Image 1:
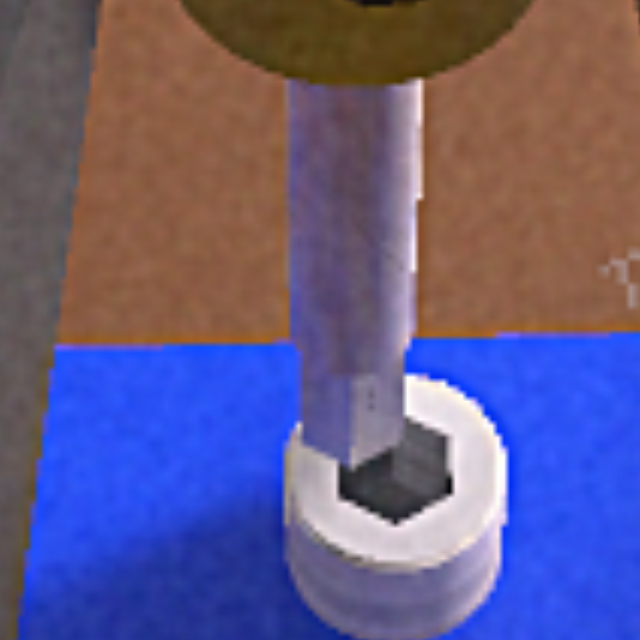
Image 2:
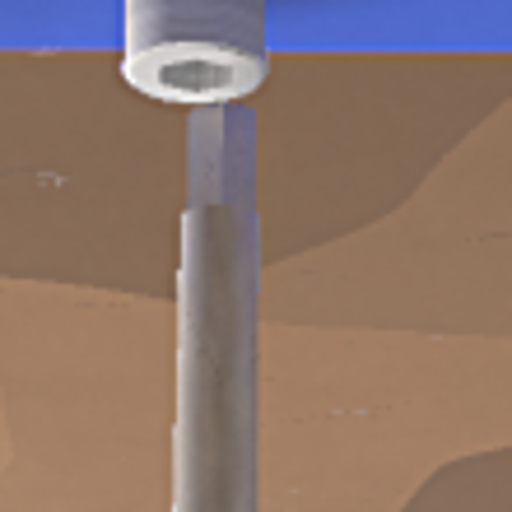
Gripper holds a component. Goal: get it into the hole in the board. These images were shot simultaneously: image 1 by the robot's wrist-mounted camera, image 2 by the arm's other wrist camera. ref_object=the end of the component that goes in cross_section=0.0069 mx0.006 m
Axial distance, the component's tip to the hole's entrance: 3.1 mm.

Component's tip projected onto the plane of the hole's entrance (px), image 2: [222, 82]

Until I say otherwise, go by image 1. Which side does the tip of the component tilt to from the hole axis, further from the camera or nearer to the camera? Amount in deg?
0 degrees
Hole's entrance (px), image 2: [195, 76]
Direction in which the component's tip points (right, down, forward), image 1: [0.00, 0.69, 0.73]

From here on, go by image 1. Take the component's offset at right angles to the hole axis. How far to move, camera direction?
1.3 mm toward the camera.

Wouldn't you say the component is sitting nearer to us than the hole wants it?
No
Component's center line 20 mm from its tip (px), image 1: [352, 220]
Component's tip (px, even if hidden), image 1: [349, 419]
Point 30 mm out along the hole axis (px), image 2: [192, 408]
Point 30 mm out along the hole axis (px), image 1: [394, 162]
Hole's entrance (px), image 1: [393, 466]
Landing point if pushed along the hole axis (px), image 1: [350, 446]
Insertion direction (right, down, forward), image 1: [0.01, 0.69, 0.73]
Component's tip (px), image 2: [222, 113]
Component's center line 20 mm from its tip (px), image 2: [218, 330]

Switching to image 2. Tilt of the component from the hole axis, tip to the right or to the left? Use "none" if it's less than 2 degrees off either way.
none

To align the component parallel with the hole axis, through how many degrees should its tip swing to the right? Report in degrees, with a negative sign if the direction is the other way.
-1
